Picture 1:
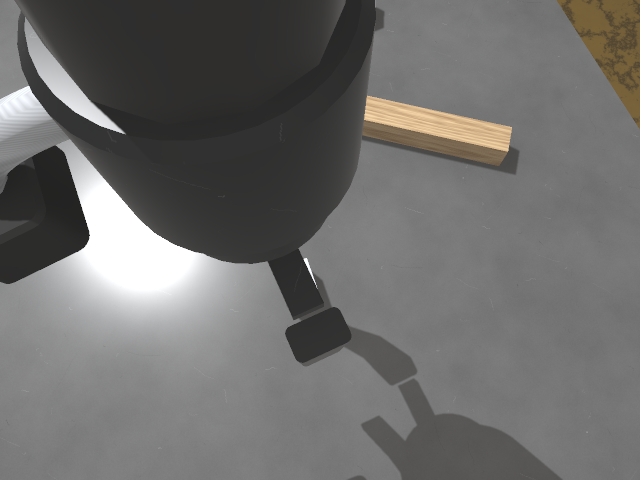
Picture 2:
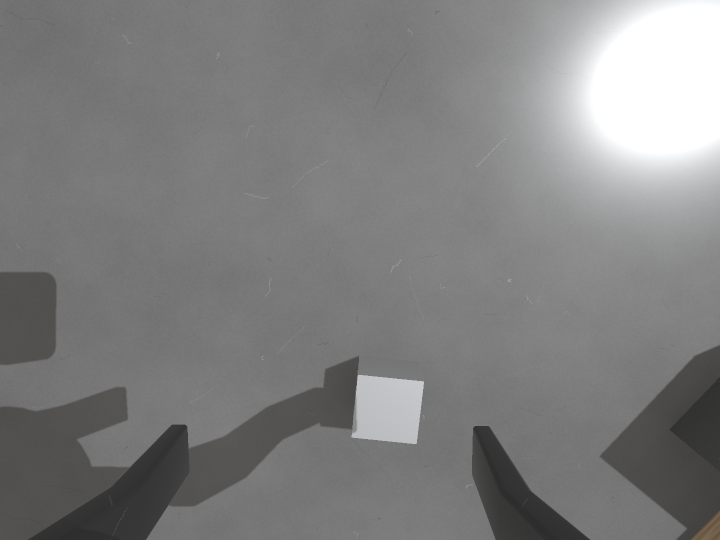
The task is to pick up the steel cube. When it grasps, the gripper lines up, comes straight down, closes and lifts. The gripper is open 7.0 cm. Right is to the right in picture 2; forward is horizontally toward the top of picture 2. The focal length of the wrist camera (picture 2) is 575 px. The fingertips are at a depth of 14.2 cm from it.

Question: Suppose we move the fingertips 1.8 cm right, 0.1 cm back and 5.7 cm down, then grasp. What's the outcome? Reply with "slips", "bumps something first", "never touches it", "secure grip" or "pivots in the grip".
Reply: never touches it
